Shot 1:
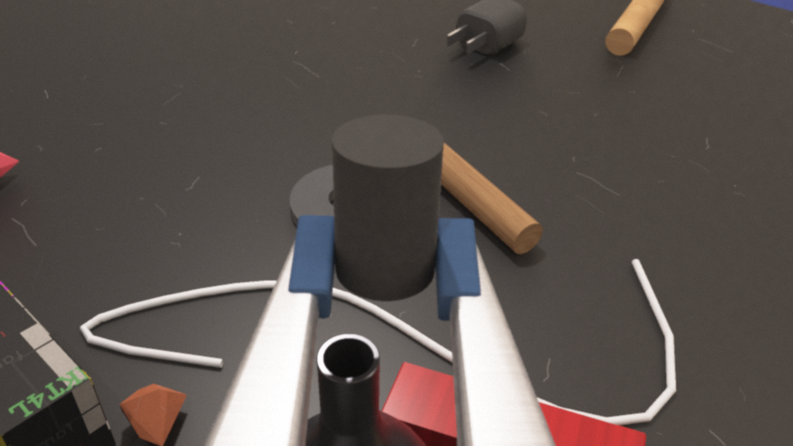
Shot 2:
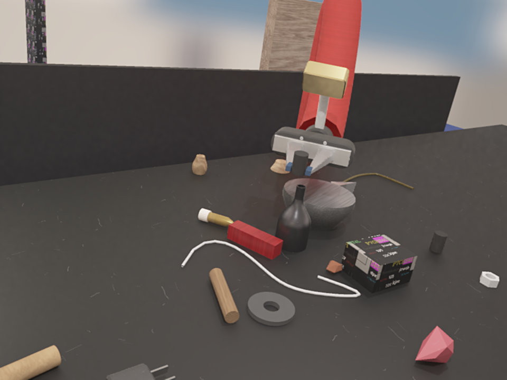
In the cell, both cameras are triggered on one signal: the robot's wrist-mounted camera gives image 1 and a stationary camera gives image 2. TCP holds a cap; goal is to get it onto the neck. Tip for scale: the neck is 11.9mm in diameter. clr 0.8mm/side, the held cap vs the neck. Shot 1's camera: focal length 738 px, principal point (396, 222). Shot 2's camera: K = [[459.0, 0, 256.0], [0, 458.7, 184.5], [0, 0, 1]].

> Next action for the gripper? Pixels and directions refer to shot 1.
Swing the cap's rear end 5° toward the camera, pivoting on its bottom. Move the cap 6.7 mm left and 5.1 mm toward the camera. Then push it straight on.
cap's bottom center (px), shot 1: (385, 270)
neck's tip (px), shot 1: (348, 357)
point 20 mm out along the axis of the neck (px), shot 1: (346, 281)
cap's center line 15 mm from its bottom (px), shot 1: (386, 199)
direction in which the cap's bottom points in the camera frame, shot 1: [-0.03, 0.82, 0.57]
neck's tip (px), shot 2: (301, 186)
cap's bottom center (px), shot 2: (298, 173)
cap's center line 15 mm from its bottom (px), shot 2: (300, 161)
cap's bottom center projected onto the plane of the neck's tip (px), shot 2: (295, 186)
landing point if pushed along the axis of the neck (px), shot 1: (383, 336)
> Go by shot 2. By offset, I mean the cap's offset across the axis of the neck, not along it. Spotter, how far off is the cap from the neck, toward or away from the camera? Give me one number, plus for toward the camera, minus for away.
+4.6 mm
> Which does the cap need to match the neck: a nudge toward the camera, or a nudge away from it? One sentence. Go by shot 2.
It needs a nudge away from the camera.
